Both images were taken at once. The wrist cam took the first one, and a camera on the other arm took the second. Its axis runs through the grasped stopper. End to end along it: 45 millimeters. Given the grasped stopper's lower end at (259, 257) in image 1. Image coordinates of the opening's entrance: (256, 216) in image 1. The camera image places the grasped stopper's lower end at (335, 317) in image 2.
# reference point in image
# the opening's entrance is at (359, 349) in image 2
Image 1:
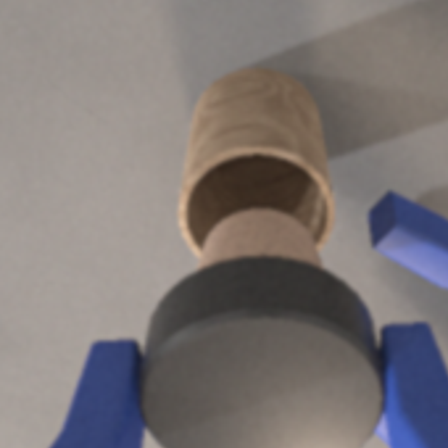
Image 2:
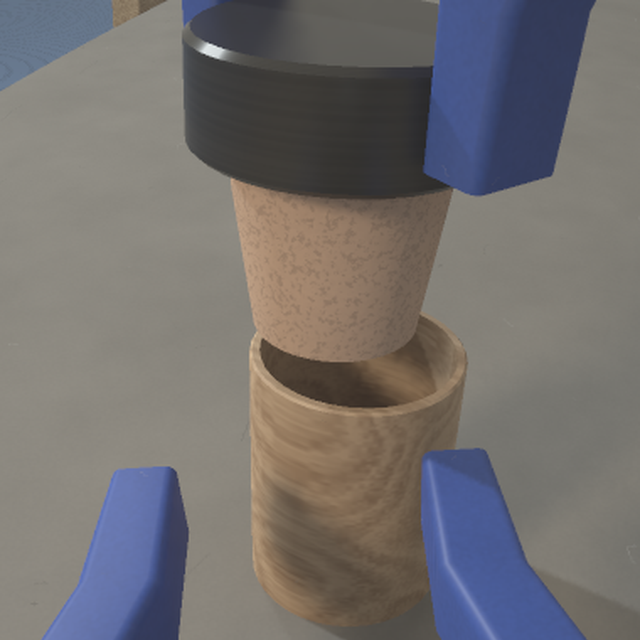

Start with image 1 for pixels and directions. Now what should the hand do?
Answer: Shift the grasped stopper 0.6 mm left and 5.5 mm to the near side. Then push it straight in.
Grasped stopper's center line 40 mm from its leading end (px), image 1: (262, 390)
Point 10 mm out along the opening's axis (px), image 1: (256, 242)
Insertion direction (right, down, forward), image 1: [-0.03, -0.67, 0.74]
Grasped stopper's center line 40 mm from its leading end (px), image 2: (347, 57)
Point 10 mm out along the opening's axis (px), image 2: (362, 294)
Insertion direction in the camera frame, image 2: [-0.03, 0.76, 0.65]
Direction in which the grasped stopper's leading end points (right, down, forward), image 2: [-0.03, 0.76, 0.65]
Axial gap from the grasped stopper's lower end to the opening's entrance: 8.0 mm
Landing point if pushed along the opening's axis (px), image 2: (333, 361)
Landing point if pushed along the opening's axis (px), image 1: (259, 237)
